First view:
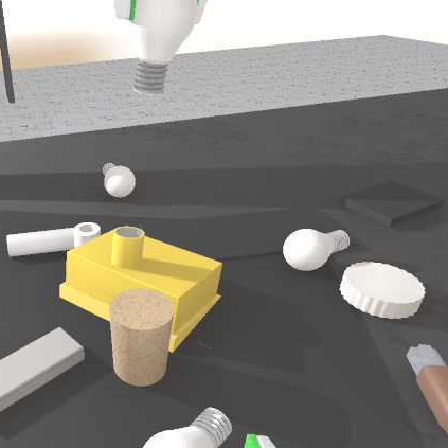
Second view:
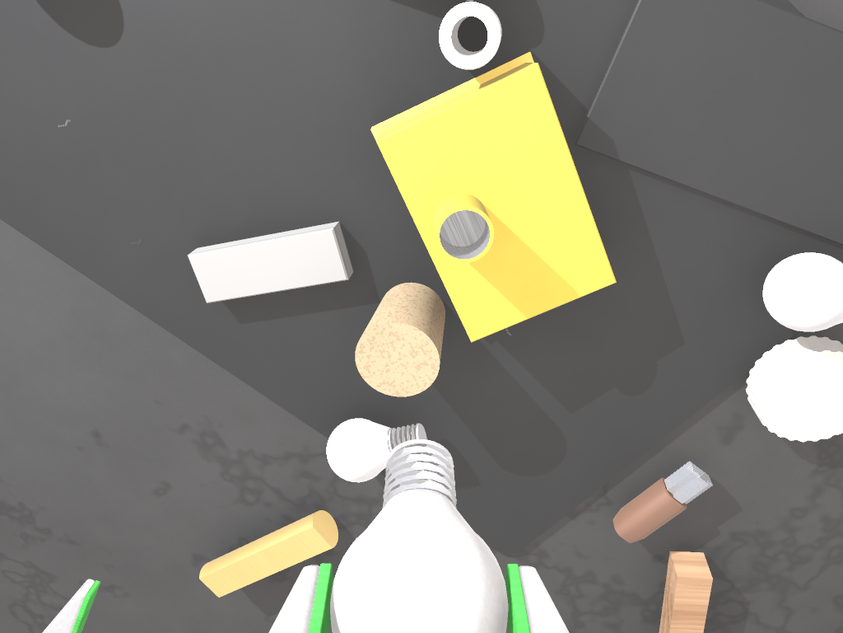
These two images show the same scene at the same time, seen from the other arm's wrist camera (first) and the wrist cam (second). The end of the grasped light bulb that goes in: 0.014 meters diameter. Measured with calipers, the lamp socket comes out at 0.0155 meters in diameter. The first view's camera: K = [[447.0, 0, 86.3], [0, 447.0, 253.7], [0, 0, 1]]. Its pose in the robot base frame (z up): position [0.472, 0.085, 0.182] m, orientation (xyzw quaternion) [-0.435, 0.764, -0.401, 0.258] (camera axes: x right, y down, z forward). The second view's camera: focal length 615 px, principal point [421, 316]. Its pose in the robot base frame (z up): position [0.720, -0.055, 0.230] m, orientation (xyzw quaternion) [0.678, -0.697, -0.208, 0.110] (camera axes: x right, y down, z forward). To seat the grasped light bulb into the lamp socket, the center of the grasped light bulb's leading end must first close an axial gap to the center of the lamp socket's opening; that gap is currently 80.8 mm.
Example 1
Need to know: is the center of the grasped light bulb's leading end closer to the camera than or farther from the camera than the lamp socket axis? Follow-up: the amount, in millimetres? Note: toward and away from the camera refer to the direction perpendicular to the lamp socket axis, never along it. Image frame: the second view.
24 mm farther
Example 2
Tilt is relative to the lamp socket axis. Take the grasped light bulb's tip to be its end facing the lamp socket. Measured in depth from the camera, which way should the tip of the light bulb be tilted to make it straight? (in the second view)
Away from the camera
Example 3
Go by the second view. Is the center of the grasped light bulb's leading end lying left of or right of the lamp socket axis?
Left
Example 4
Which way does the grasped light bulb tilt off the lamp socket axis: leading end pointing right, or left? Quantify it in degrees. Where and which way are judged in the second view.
1° right
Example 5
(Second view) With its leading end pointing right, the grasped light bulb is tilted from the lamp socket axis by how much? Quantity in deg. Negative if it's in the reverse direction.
+1
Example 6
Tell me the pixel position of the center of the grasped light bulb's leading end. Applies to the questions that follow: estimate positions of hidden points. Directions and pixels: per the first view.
[147, 91]
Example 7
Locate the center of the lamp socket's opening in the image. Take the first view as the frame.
[129, 232]
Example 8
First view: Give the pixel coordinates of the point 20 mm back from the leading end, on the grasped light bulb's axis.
[156, 42]
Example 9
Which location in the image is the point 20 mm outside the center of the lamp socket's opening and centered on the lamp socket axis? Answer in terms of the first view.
[132, 199]
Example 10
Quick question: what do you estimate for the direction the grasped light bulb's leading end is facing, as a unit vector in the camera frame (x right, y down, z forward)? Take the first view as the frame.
[-0.11, 0.82, 0.56]
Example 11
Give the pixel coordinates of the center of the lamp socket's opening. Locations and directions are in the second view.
[464, 235]
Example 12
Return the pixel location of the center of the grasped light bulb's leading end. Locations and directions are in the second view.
[419, 462]
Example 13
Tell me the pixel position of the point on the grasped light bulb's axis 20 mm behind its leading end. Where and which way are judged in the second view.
[419, 545]
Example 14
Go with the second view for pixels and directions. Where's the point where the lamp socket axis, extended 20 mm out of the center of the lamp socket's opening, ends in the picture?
[469, 254]
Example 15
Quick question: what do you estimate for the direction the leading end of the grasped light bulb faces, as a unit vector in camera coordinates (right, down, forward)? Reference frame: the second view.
[0.00, -0.52, 0.85]
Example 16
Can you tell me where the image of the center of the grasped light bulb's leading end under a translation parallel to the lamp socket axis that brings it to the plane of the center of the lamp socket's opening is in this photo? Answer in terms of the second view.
[419, 311]
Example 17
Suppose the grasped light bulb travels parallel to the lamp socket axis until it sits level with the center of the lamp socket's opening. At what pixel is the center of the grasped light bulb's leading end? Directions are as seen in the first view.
[131, 254]
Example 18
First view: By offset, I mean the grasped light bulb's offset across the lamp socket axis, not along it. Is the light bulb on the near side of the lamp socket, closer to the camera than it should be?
Yes
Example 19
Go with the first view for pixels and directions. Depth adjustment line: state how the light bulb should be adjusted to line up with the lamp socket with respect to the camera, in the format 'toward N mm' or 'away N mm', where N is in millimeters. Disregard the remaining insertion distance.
away 29 mm
